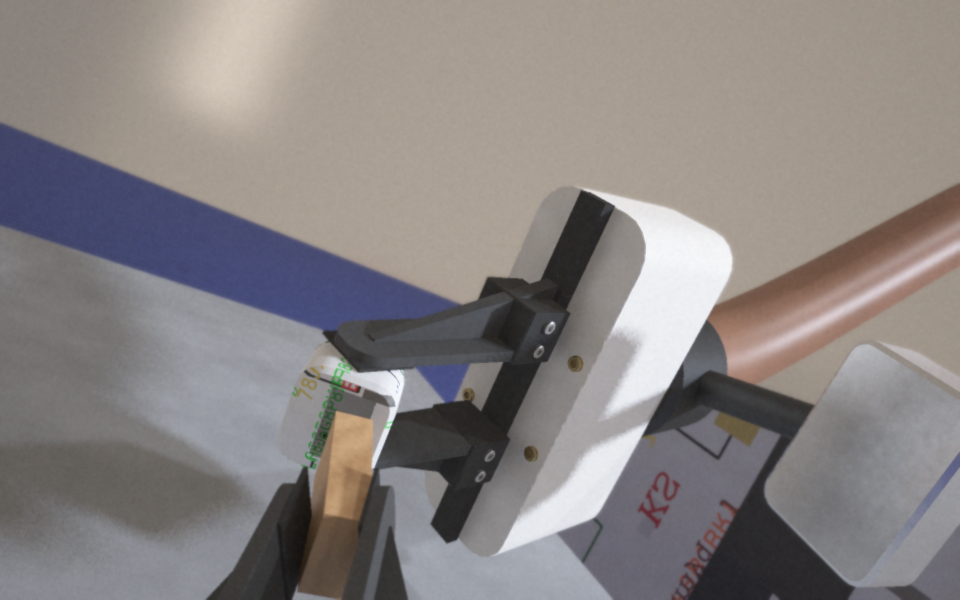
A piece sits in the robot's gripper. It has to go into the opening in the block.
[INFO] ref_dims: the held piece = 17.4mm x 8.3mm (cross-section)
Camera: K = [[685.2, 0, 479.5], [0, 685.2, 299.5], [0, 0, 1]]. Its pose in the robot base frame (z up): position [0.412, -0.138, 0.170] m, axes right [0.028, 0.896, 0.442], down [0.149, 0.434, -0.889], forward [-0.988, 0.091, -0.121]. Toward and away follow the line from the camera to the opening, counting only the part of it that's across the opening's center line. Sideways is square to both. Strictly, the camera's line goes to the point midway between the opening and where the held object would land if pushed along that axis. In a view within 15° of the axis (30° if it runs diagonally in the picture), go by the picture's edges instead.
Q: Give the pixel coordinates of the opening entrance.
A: [341, 429]
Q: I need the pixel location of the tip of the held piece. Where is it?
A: [343, 448]
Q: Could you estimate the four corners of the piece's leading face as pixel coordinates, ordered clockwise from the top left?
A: [336, 411], [372, 420], [350, 484], [314, 476]
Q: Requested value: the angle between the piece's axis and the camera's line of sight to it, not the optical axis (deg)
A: 32.1 degrees
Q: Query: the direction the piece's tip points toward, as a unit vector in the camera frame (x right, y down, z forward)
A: [-0.14, -0.34, 0.93]
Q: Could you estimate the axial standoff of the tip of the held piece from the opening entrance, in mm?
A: 6.4 mm
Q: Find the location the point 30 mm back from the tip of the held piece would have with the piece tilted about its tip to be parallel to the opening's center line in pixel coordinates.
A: [309, 537]
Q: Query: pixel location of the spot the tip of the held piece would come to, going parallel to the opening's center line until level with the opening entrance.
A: [349, 433]
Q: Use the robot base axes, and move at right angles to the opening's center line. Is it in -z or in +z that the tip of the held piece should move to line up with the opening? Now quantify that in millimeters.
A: +z, 0.1 mm
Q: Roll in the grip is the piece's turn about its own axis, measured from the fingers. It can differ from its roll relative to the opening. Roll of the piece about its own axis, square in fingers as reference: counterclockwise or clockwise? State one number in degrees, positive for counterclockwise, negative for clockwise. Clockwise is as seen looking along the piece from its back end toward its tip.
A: -19.5
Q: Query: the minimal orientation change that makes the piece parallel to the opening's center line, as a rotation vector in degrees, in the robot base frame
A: [-2, 4, -8]
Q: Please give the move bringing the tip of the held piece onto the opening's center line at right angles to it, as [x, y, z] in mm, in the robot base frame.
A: [0.1, -2.1, 0.1]
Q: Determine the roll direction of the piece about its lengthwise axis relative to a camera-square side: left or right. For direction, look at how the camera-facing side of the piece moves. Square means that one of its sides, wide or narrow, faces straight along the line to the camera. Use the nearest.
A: Right
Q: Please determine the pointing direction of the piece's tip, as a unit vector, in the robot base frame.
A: [-0.97, -0.19, 0.13]
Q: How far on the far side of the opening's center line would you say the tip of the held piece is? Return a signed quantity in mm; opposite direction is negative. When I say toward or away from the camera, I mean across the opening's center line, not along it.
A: 0.2
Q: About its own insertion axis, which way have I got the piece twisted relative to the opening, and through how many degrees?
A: Counterclockwise, through 1.5 degrees.
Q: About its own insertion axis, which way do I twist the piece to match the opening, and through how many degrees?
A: Clockwise, through 1.5 degrees.
